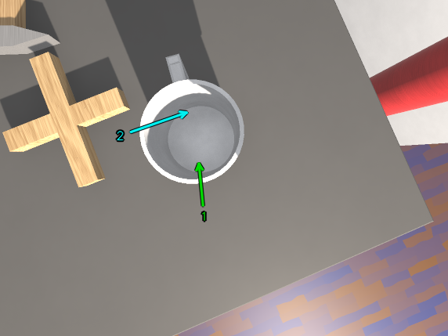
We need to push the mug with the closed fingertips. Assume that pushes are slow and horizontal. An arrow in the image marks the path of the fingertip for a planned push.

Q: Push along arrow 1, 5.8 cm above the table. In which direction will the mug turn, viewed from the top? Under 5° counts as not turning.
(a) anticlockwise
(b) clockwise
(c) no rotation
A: c

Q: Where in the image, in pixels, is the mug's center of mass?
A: (196, 131)
